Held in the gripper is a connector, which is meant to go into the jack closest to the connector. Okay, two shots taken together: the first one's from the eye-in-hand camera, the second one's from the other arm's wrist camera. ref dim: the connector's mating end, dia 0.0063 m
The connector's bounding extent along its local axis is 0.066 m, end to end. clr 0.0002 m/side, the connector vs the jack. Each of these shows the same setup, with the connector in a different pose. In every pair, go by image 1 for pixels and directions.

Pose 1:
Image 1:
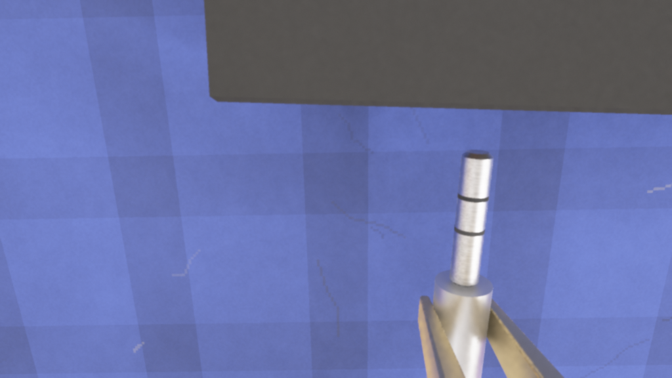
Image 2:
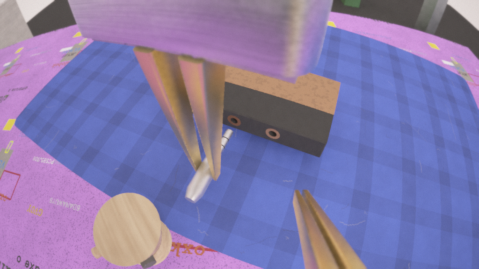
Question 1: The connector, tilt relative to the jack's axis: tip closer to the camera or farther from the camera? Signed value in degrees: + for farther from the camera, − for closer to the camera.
+0.6
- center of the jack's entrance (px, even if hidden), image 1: (480, 103)
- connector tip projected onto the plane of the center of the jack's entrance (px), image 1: (484, 102)
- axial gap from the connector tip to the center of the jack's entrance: 10 mm

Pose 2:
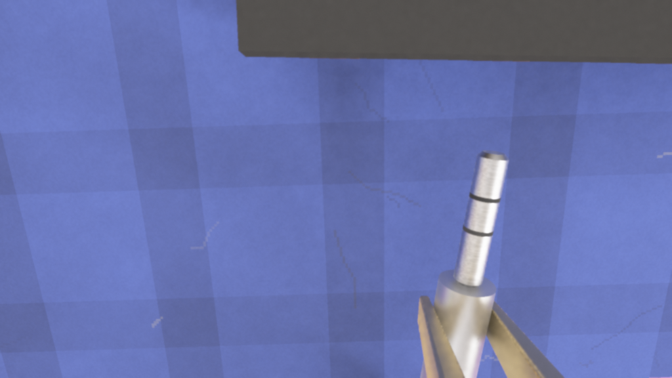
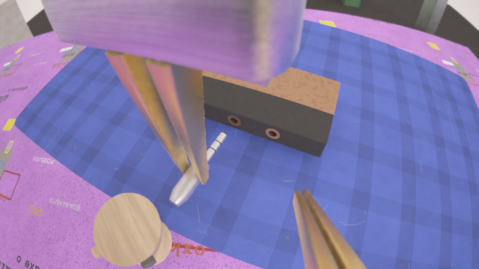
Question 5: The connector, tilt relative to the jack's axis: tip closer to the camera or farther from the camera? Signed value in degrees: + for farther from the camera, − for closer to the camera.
+1.8
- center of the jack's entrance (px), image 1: (498, 61)
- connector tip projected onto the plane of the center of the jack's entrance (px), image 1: (504, 61)
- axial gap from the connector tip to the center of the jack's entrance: 18 mm

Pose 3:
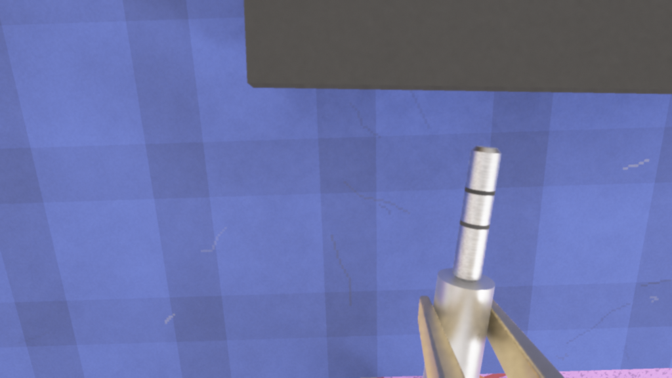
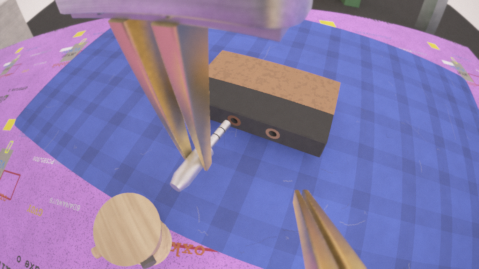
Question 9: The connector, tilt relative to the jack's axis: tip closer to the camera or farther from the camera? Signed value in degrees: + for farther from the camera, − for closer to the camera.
+6.6
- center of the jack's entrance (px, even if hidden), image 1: (473, 88)
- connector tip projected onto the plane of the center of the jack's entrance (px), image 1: (493, 91)
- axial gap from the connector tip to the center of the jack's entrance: 12 mm
